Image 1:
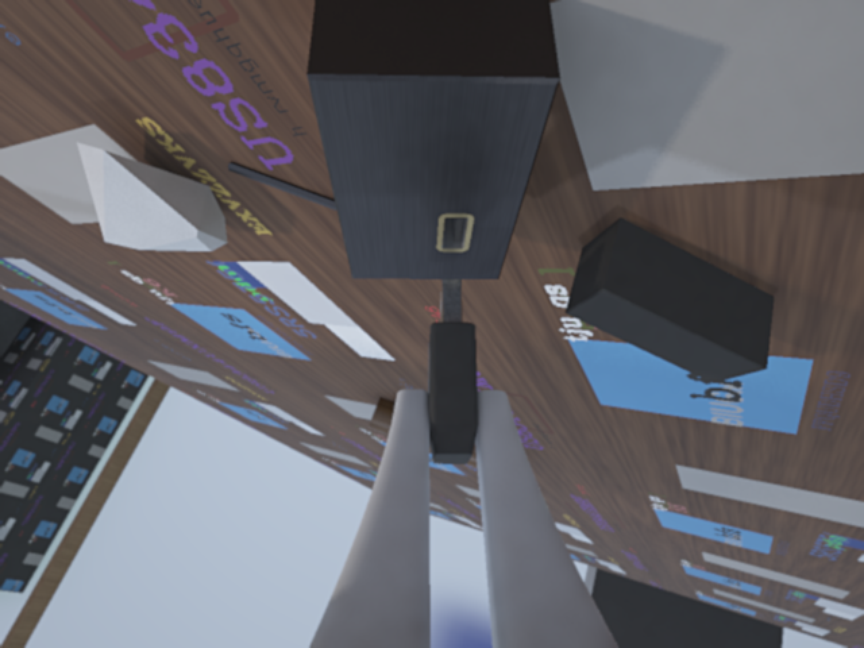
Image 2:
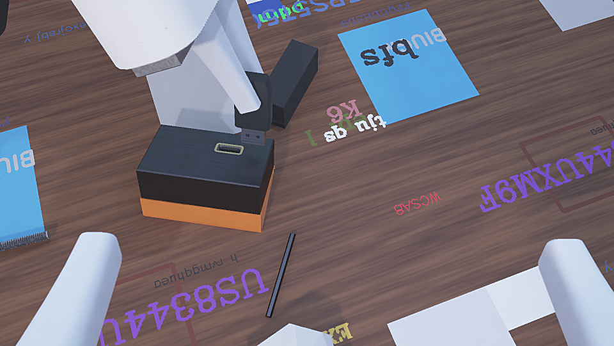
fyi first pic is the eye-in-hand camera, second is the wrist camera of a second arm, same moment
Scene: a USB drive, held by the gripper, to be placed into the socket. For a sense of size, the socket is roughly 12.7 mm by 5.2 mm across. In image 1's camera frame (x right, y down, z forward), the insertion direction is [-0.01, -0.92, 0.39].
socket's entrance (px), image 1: [454, 233]
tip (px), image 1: [450, 290]
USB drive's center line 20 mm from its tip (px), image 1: [451, 368]
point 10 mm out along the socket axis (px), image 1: [455, 272]
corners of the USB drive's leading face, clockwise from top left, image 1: [442, 278], [461, 278], [457, 300], [440, 300]
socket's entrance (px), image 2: [229, 148]
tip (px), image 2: [253, 141]
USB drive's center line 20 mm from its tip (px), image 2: [253, 111]
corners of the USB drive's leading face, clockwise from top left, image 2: [243, 137], [265, 140], [264, 146], [241, 143]
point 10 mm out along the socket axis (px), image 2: [228, 134]
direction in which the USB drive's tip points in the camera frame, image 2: [-0.06, 0.73, 0.69]
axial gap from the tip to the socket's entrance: 7.2 mm
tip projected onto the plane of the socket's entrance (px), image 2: [253, 152]
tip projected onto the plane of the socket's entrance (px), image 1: [449, 264]
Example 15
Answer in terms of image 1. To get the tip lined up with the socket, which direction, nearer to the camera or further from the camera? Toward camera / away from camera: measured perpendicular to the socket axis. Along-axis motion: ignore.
nearer
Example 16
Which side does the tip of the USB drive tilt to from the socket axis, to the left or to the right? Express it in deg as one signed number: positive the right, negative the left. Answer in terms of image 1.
+1
